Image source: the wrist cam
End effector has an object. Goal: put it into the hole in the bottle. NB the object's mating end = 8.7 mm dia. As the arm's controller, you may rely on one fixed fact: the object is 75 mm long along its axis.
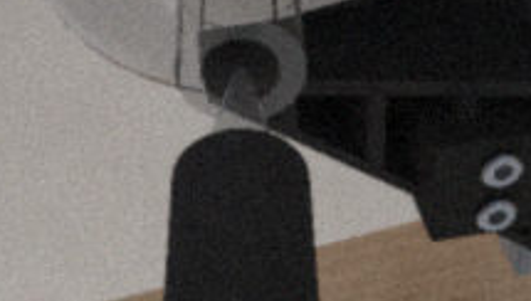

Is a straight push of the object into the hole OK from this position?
Yes. It's lined up and straight, so guide it straight in.
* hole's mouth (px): [240, 71]
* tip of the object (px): [240, 73]
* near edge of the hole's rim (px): [239, 38]
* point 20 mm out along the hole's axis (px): [243, 194]
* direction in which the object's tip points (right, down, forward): [-0.02, -0.61, 0.80]
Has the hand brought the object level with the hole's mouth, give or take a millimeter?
yes
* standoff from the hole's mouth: 0.2 mm
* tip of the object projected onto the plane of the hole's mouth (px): [240, 72]
